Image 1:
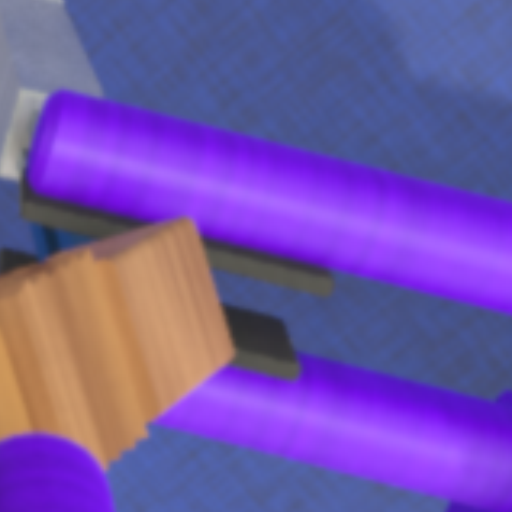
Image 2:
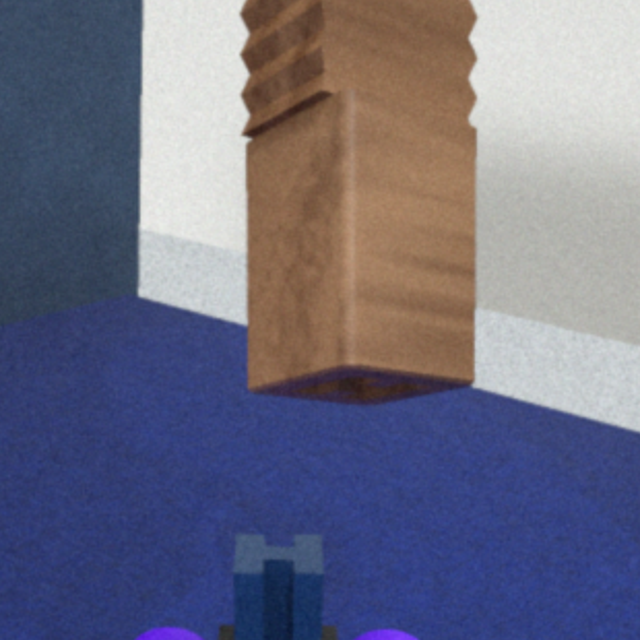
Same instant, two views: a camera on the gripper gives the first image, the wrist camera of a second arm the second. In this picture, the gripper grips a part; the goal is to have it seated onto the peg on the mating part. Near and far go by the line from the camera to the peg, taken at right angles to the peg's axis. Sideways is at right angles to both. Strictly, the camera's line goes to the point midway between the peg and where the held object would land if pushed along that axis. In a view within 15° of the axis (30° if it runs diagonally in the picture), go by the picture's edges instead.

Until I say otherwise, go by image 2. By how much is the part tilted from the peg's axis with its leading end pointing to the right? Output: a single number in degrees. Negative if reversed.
2
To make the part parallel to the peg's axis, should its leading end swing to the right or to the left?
left
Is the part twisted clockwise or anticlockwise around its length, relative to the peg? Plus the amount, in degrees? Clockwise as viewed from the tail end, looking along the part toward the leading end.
37° anticlockwise
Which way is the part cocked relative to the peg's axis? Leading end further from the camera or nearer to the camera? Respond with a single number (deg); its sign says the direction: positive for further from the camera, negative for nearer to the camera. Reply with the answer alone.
-28
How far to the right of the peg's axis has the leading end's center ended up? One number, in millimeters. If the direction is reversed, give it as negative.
6.8
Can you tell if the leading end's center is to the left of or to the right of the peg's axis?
right
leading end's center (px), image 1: [144, 306]
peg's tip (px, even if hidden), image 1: [106, 315]
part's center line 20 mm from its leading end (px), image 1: [66, 355]
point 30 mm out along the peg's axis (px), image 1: [143, 430]
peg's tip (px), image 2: [278, 553]
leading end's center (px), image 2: [359, 389]
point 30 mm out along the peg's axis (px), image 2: [282, 213]
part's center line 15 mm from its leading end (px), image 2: [359, 210]
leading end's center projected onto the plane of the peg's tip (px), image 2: [351, 552]
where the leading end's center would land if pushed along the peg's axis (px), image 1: [124, 254]
